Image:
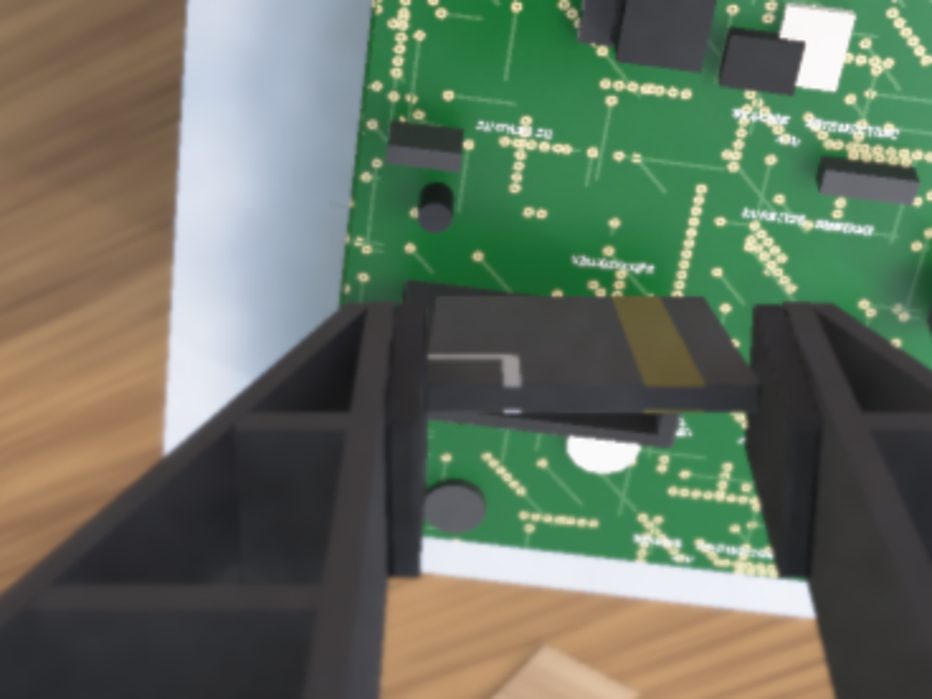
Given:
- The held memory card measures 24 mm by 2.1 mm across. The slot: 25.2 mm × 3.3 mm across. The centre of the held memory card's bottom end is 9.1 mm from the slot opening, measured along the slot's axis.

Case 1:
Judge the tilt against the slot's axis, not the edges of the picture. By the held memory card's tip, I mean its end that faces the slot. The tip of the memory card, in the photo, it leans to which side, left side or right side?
left
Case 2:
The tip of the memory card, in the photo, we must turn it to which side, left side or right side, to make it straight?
right
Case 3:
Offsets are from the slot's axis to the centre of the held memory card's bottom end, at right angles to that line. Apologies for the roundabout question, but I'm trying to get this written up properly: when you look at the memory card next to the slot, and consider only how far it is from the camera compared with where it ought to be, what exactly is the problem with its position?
It's too close to the camera
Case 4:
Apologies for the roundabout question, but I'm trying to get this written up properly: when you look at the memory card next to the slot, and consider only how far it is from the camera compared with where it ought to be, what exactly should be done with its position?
Move it farther from the camera
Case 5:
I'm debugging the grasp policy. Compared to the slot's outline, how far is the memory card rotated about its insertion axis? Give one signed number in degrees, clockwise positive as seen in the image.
-8°
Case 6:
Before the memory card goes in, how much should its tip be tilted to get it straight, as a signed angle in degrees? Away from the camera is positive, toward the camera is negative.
-25°
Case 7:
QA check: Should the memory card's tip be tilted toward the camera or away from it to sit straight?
The tip should be tilted 25° toward the camera.
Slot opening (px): [535, 407]
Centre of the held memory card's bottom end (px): [570, 307]
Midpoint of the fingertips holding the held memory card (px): [587, 375]
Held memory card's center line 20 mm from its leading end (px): [582, 359]
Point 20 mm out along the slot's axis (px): [535, 552]
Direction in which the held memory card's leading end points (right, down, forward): [0.00, -0.06, 1.00]
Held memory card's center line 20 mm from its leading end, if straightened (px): [573, 459]
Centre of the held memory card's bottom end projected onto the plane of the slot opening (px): [568, 250]
